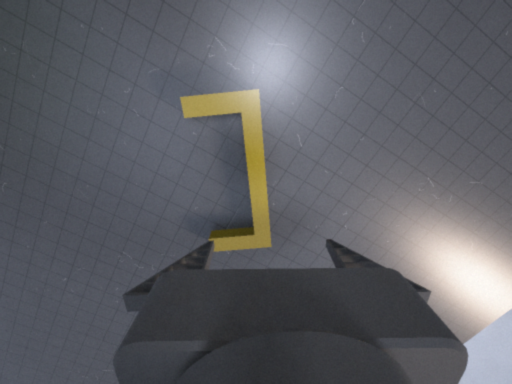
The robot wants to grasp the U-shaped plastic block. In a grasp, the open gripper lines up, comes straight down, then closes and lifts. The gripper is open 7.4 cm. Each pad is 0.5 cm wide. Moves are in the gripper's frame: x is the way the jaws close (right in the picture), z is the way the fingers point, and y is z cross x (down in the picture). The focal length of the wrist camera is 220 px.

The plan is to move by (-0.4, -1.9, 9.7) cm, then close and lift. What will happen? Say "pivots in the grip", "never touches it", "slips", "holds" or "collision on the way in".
holds

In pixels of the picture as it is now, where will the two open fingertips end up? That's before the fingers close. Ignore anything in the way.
(224, 173) and (295, 173)

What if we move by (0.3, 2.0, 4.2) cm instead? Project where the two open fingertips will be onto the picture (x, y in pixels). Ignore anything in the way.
(227, 235) and (311, 234)

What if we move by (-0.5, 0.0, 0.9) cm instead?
(209, 236) and (315, 235)

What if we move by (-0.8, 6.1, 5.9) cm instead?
(220, 260) and (293, 259)

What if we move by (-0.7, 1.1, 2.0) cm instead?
(210, 240) and (306, 239)

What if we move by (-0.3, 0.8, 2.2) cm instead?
(216, 236) and (312, 235)

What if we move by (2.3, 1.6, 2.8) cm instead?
(250, 239) and (341, 238)

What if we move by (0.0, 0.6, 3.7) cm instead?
(222, 223) and (311, 222)

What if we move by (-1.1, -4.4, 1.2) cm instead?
(195, 173) and (311, 172)
